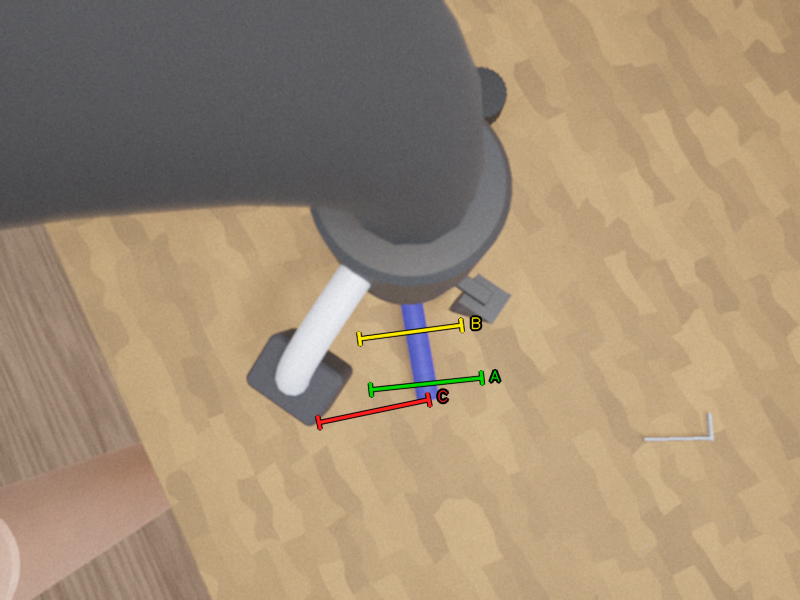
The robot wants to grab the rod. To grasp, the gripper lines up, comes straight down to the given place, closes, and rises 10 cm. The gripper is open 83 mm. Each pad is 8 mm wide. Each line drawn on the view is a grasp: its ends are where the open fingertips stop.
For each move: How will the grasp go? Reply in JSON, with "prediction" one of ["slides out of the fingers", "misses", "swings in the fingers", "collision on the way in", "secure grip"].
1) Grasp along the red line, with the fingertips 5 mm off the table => {"prediction": "collision on the way in"}
